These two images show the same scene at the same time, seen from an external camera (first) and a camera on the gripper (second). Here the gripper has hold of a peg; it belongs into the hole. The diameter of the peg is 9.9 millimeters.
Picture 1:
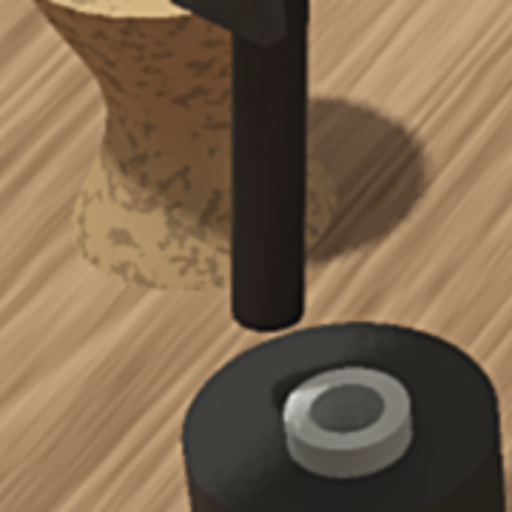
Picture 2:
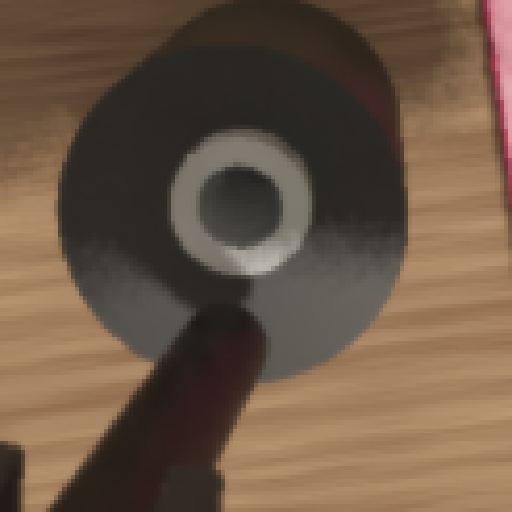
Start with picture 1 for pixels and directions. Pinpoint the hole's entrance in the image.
[347, 408]

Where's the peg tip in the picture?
[268, 310]

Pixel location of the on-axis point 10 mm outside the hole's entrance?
[341, 350]

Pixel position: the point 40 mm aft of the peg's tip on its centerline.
[269, 60]

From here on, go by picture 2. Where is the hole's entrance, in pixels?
[239, 207]

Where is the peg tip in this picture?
[225, 345]

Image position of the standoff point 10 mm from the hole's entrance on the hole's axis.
[230, 231]

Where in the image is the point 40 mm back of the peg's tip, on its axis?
[131, 499]

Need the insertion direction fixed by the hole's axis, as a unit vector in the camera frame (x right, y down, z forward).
[0.09, -0.19, 0.98]

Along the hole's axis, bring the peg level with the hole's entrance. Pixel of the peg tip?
[235, 311]

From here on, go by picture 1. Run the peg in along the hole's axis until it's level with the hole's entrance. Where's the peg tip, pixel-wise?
[275, 373]

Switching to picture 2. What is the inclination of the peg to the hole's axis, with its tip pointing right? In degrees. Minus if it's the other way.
5.1

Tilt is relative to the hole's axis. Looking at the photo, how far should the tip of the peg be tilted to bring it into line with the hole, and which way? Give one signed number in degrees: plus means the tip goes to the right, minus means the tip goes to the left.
-5.1°

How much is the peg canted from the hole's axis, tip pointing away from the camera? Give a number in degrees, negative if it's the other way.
2.4

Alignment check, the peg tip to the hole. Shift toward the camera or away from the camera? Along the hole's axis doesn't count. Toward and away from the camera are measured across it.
Toward

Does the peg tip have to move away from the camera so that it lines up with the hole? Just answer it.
No

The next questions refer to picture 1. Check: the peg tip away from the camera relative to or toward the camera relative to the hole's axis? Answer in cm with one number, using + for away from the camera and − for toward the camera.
0.93
